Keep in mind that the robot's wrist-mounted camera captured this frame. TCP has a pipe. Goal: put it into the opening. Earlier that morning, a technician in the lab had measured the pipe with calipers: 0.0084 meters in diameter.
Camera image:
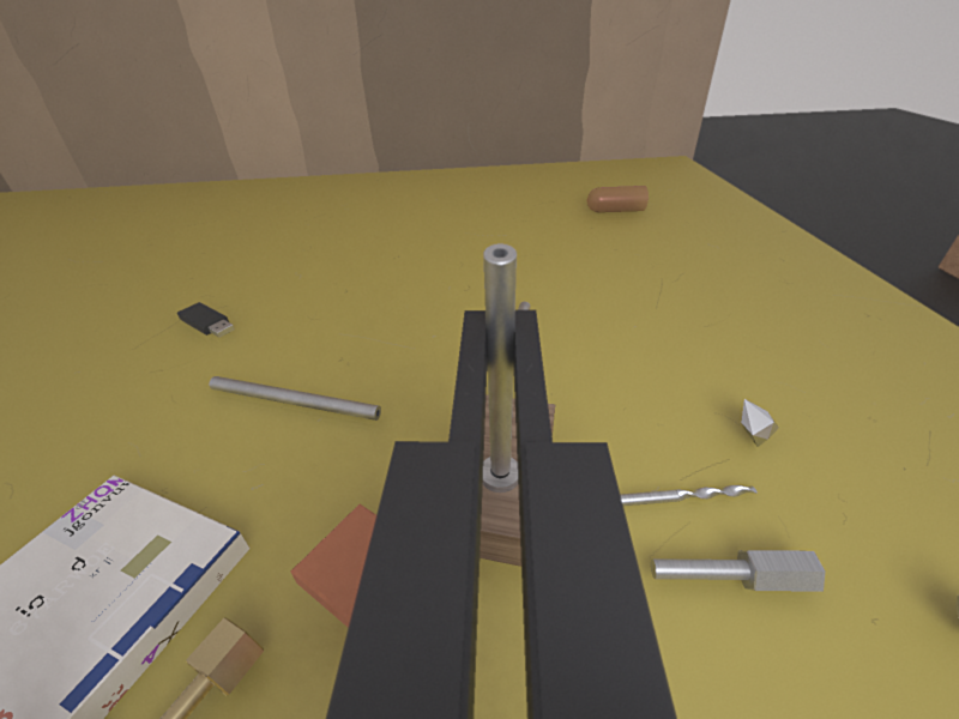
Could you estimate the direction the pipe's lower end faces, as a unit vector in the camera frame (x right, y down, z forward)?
[0.02, 0.67, 0.74]
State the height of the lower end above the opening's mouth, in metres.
0.0057
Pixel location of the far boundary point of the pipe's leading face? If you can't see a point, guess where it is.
[500, 457]
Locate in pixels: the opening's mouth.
[500, 470]
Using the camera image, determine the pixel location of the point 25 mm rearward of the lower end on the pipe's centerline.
[500, 434]
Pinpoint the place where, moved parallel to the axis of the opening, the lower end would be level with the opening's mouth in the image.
[500, 475]
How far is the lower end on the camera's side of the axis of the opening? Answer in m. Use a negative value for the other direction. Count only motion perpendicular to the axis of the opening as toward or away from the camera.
0.0026
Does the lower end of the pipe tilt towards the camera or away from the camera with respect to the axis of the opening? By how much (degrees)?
10° away
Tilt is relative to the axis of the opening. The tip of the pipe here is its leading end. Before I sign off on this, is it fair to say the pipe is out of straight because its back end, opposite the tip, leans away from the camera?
No
